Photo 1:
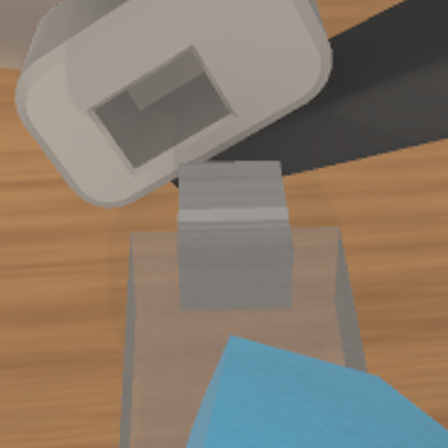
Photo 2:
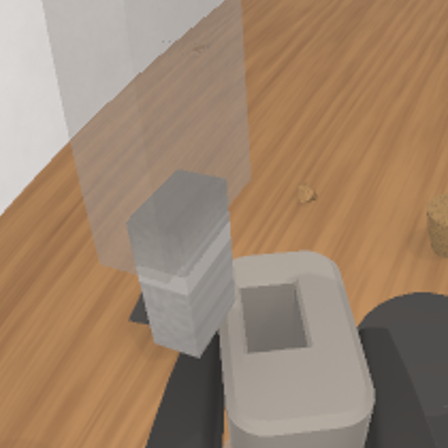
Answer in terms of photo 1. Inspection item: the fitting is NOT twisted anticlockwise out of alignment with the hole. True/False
True
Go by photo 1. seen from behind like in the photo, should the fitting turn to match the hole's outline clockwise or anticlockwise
anticlockwise
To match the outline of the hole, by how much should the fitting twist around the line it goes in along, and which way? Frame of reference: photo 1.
Anticlockwise, 30°.
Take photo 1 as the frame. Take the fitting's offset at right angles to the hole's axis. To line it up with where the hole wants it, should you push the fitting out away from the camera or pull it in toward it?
Pull in
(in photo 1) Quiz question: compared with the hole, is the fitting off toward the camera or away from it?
Away from it
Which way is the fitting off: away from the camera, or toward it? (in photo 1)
away
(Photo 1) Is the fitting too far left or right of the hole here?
right
